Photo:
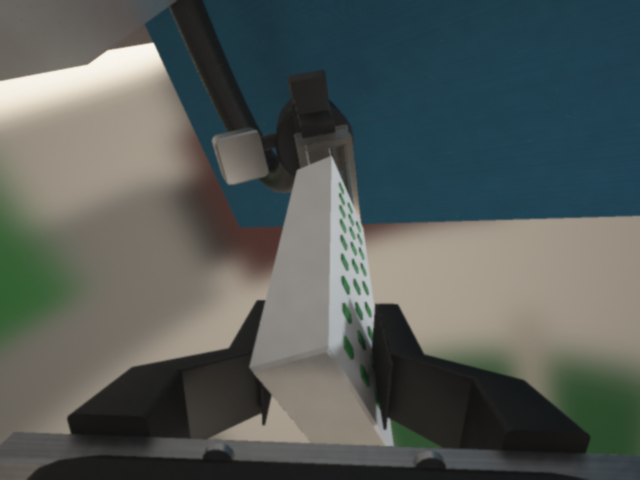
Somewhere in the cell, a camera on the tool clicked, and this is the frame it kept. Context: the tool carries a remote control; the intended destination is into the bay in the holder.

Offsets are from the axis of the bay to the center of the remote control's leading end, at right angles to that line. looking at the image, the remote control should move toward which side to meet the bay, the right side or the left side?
the right side
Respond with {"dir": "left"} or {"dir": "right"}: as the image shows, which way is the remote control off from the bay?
{"dir": "left"}
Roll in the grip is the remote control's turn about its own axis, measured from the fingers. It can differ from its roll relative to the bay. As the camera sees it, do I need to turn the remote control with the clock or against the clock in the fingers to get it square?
with
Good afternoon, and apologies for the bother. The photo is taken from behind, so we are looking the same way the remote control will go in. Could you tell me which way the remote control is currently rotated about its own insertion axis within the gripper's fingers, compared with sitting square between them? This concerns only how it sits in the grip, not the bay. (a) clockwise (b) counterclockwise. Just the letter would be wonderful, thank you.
b
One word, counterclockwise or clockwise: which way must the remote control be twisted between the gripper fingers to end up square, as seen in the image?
clockwise
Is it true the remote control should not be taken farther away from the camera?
No
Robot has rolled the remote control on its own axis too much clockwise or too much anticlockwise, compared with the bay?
anticlockwise
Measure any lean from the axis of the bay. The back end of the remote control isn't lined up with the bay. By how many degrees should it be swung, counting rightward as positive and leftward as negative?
+7°
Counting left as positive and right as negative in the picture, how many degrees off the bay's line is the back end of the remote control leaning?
7°
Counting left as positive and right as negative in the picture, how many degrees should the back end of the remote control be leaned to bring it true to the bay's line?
-7°
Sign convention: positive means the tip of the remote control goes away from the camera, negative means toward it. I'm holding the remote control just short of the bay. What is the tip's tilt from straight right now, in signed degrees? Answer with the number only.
-2
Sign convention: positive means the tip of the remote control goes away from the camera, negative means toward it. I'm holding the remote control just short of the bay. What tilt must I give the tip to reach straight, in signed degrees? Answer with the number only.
2
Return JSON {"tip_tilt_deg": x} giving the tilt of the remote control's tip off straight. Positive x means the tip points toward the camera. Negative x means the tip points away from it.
{"tip_tilt_deg": 2}
